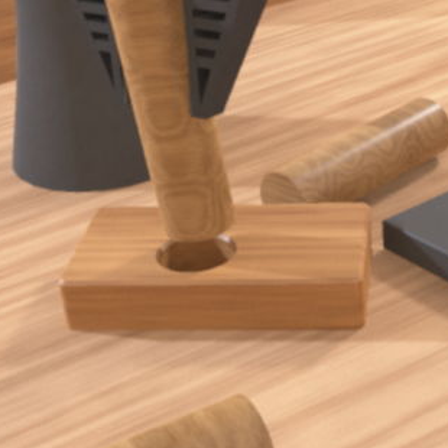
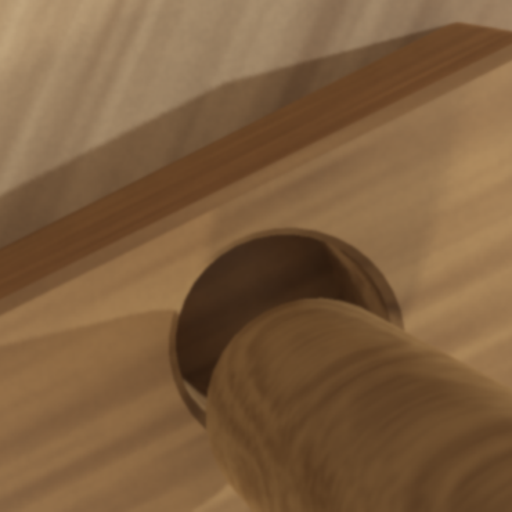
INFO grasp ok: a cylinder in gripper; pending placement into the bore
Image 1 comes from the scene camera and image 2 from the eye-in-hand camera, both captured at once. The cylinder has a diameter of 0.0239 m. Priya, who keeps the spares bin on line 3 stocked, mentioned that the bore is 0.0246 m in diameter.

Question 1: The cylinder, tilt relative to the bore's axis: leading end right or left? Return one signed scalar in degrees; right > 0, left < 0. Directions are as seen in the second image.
-3

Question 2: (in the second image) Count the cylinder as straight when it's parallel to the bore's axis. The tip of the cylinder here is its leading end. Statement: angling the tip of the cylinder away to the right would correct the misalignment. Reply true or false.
true

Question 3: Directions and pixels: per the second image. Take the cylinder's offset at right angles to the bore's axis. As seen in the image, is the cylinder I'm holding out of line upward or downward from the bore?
downward

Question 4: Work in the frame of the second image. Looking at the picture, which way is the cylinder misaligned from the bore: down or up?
Down

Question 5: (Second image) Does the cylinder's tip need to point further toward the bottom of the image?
No

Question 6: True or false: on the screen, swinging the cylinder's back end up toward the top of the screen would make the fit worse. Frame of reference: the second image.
True
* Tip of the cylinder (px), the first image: (200, 222)
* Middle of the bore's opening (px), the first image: (196, 251)
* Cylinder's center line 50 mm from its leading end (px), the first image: (167, 83)
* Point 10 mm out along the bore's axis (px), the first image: (192, 224)
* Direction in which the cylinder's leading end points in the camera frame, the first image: [0.17, 0.85, 0.50]
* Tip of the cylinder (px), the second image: (317, 413)
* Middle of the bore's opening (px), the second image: (286, 344)
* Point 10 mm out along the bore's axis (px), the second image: (321, 380)
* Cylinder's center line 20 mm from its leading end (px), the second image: (416, 492)
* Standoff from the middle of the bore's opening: 9 mm
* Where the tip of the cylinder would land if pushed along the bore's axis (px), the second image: (286, 378)
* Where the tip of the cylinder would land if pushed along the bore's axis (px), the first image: (203, 246)

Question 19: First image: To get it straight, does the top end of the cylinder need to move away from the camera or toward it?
Away
